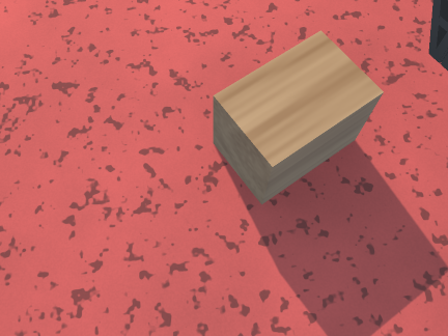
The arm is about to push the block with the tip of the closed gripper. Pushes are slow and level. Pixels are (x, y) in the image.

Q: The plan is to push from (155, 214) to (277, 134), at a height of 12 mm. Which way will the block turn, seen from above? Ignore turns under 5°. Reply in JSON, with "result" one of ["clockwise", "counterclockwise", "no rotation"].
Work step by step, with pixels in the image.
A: In the image, it goes mostly right.
The center of mass is at (290, 119). Projected to the push's height, it's at (288, 127).
The push's line passes through the center of mass.
Pushing right, through the center of mass, slides it with almost no turn.
Answer: {"result": "no rotation"}
